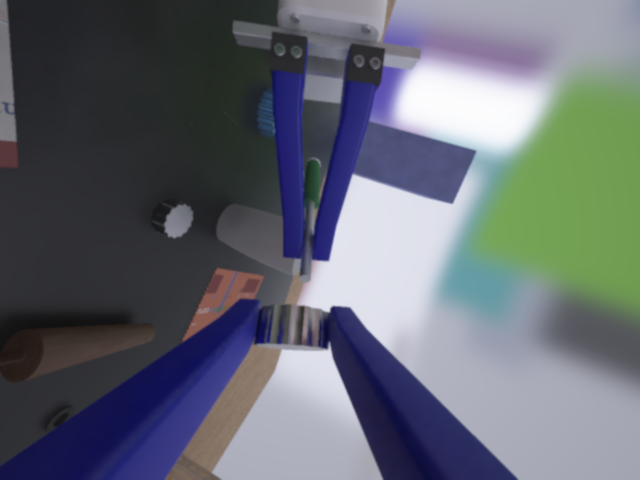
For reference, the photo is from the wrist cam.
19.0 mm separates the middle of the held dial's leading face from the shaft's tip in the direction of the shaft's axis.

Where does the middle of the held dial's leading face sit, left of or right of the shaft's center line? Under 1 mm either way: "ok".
Left

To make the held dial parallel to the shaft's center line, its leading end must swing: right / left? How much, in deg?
0°

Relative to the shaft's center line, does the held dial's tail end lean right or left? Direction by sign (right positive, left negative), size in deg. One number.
0

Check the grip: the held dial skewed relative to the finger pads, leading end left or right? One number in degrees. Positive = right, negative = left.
0

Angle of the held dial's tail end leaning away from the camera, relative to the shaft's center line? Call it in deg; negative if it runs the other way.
20

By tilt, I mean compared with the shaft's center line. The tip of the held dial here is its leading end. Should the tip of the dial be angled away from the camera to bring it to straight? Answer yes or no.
yes

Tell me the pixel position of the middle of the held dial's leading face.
[295, 312]

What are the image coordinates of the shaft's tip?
[305, 278]

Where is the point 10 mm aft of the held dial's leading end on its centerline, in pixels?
[292, 337]

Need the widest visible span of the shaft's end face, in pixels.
12 px

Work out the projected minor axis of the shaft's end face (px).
7 px

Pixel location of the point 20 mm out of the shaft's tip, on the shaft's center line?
[302, 316]

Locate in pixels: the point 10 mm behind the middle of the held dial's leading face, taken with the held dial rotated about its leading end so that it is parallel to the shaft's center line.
[292, 334]

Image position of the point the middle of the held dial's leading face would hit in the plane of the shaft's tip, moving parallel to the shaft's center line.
[298, 277]

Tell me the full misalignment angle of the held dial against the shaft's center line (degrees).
20°
